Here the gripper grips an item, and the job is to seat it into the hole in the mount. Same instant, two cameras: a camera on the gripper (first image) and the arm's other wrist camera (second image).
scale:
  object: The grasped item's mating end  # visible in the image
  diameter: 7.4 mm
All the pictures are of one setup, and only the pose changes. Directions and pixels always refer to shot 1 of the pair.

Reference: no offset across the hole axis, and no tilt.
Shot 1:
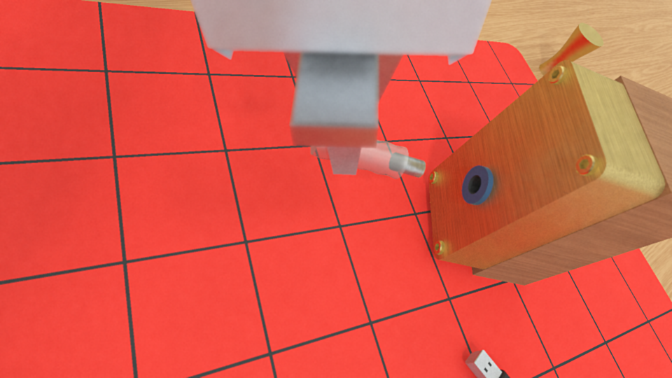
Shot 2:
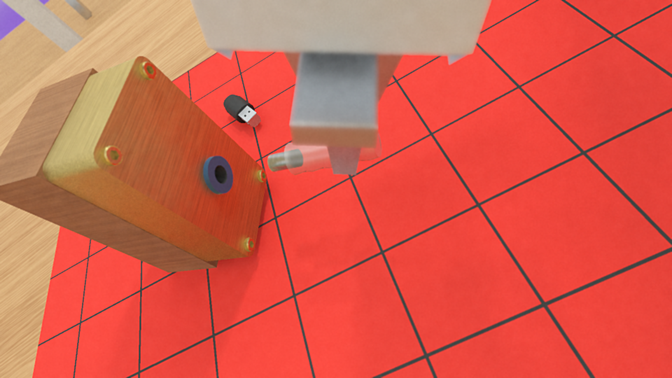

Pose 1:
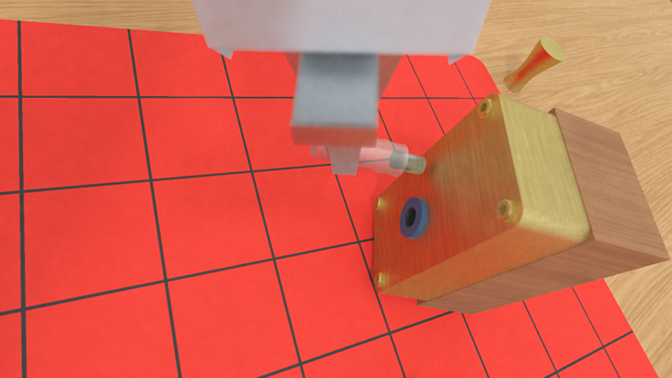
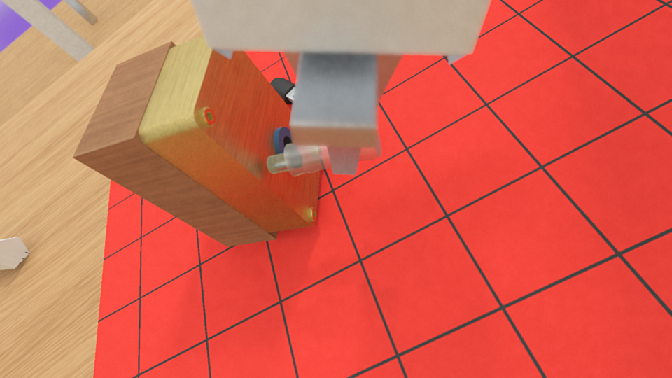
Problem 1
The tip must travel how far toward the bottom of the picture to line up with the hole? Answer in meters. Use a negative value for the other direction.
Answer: 0.0215

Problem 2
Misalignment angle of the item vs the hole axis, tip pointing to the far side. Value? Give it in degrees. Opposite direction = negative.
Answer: -1

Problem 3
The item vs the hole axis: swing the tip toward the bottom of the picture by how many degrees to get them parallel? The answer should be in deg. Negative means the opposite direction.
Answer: 2

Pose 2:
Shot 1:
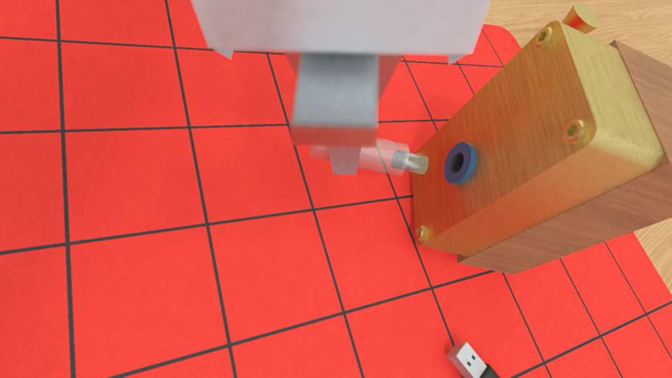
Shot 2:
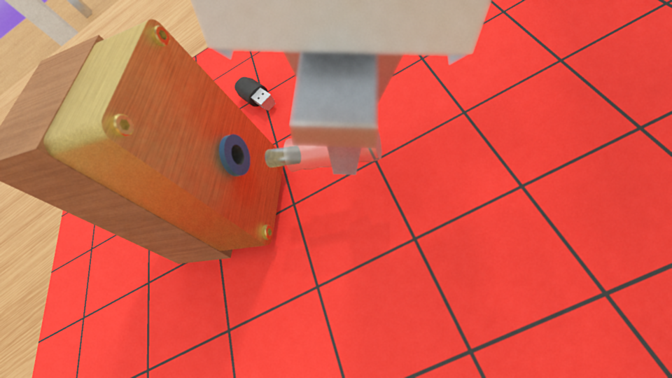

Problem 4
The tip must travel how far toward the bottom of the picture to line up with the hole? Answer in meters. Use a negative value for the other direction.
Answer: -0.0046

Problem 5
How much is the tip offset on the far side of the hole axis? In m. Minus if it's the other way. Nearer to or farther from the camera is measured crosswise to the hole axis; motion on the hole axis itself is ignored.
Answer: 0.0052

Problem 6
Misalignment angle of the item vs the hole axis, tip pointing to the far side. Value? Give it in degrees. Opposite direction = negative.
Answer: -5

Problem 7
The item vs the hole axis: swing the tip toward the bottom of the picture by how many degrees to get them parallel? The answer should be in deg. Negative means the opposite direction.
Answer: 3

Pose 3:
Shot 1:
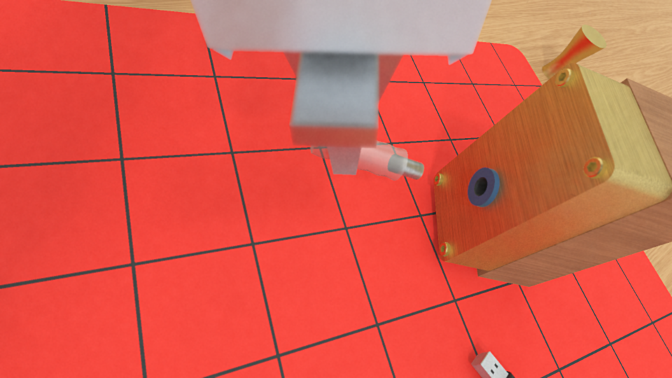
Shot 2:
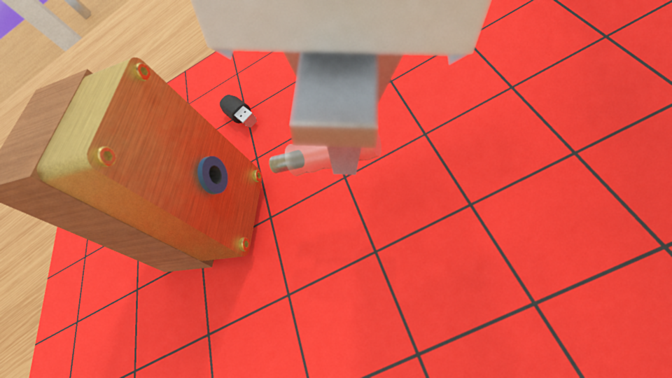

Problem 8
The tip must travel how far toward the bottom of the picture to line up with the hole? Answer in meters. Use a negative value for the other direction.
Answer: -0.0010

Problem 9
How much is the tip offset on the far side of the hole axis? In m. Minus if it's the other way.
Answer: 0.0015

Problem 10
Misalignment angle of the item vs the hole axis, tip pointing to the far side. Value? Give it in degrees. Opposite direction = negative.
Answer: 2

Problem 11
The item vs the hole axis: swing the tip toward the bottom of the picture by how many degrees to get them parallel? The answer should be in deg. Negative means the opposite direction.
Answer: -2

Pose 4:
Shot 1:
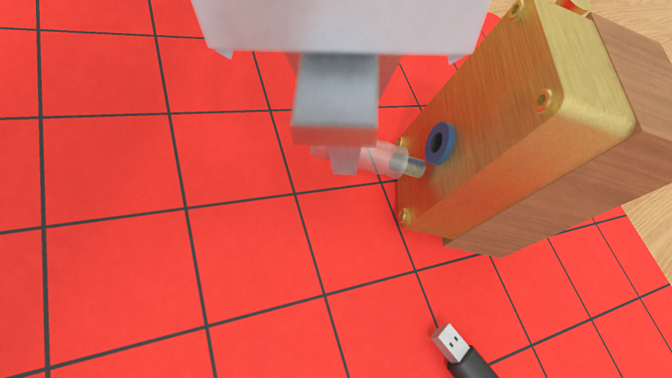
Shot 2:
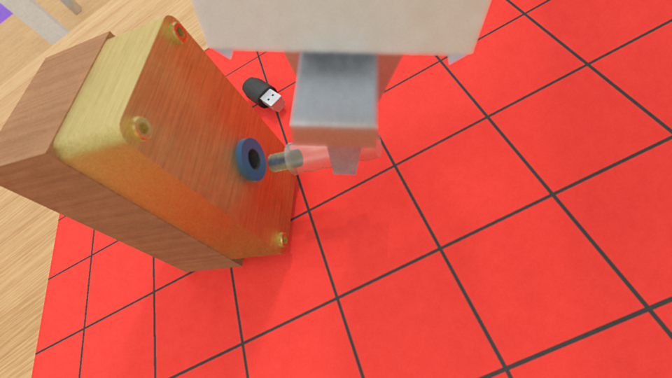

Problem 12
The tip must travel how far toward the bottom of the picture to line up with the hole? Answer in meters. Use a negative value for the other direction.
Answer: -0.0117

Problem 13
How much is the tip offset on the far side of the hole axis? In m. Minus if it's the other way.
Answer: 0.0053

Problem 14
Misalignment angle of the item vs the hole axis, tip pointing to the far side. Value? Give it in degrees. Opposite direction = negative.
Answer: 1

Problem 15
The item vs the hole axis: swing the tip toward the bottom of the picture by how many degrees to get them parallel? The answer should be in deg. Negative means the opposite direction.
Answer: -1
